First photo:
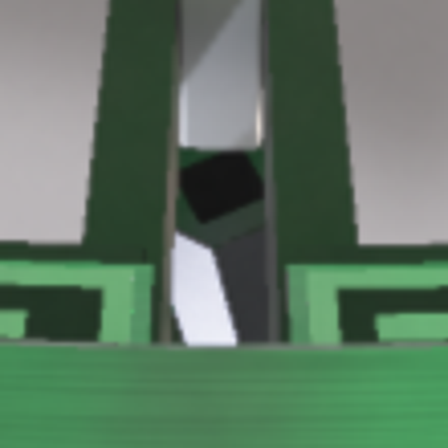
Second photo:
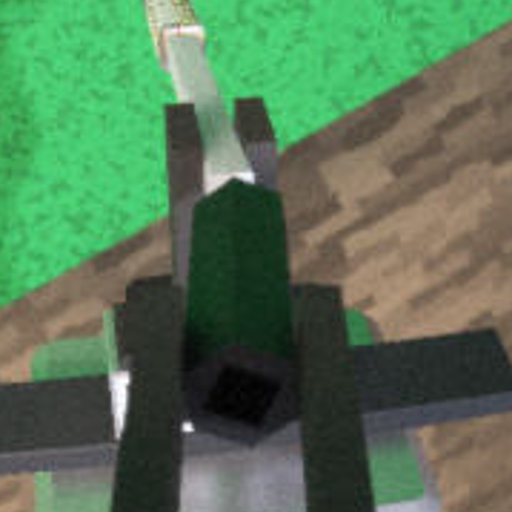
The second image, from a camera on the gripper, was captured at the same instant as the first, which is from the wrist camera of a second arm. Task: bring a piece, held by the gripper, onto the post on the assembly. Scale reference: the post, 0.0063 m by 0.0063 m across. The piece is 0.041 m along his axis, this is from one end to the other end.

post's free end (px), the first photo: (221, 118)
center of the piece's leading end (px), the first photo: (220, 183)
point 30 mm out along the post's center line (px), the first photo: (220, 317)
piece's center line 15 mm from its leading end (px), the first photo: (244, 280)
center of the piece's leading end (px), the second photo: (241, 220)
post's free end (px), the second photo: (232, 193)
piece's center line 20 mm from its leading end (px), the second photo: (241, 295)
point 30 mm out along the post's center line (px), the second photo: (268, 298)
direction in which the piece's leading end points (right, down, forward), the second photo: [0.00, -0.41, 0.91]
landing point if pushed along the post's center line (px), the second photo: (232, 194)
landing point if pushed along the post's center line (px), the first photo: (221, 120)
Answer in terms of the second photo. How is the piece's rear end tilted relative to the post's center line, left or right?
left
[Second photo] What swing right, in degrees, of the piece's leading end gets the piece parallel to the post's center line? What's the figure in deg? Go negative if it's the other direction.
-8
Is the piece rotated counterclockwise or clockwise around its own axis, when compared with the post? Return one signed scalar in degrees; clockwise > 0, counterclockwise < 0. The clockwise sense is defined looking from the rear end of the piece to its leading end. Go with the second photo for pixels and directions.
23
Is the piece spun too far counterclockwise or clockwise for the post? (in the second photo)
Clockwise
